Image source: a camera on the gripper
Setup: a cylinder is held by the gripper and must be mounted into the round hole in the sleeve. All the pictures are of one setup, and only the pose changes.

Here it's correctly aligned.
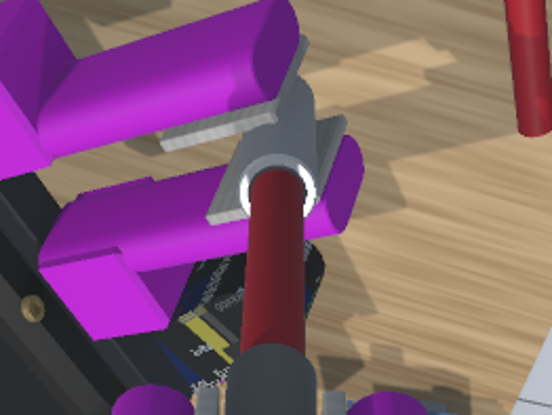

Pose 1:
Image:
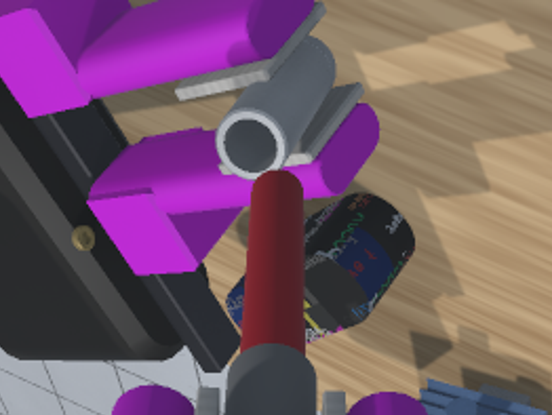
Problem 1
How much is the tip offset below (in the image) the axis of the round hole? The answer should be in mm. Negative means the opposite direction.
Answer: 0
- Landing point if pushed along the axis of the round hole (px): [300, 155]
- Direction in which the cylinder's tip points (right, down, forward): [0.03, -0.65, 0.76]

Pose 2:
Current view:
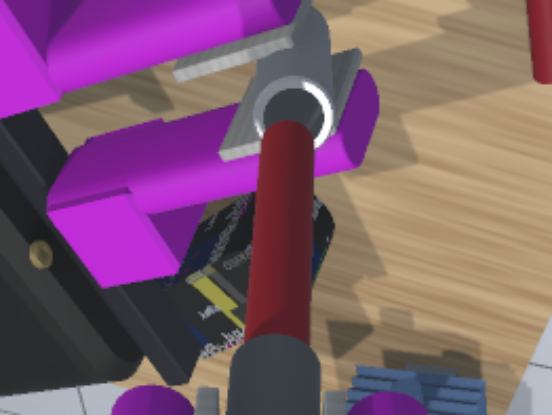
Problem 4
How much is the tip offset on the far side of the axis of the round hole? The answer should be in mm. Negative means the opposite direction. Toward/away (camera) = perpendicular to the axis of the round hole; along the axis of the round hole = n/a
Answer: 2
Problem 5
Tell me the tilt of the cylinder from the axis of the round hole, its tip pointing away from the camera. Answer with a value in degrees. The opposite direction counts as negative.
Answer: -7
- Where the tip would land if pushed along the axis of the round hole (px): [287, 134]
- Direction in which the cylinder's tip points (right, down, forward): [0.05, -0.74, 0.68]

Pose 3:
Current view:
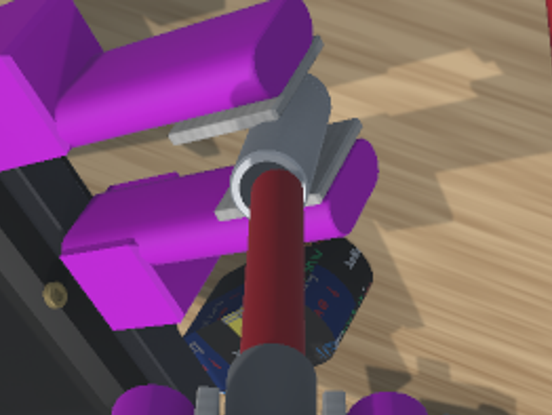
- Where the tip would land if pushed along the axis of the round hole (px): [277, 192]
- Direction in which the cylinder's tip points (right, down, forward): [0.03, -0.65, 0.76]

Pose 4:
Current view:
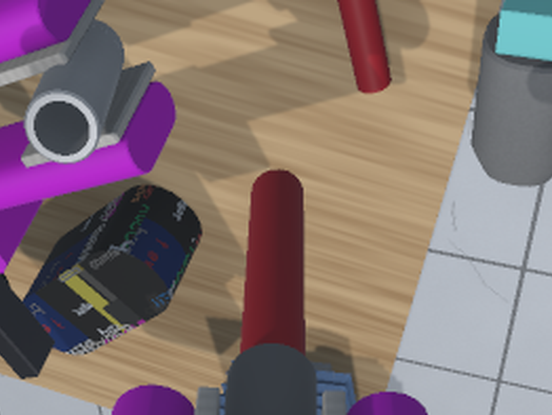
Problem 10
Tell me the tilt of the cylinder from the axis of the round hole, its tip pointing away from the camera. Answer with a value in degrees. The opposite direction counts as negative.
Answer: 0
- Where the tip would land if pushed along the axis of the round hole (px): [278, 150]
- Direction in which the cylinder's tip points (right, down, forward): [0.03, -0.65, 0.76]

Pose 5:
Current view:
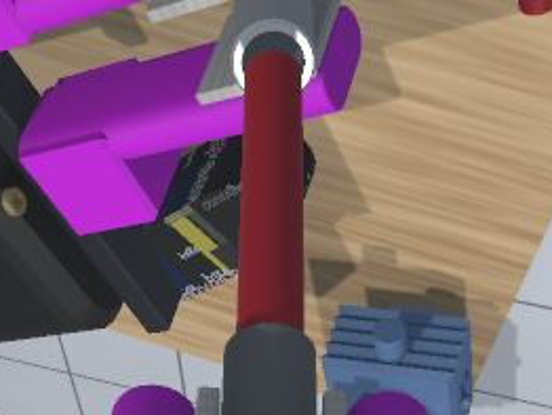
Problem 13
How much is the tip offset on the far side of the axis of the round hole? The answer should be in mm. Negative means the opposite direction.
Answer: 0
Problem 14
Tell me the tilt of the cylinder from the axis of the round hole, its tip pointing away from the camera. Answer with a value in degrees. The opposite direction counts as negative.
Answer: -13
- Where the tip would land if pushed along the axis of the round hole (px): [273, 59]
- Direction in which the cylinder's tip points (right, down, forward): [0.02, -0.84, 0.54]
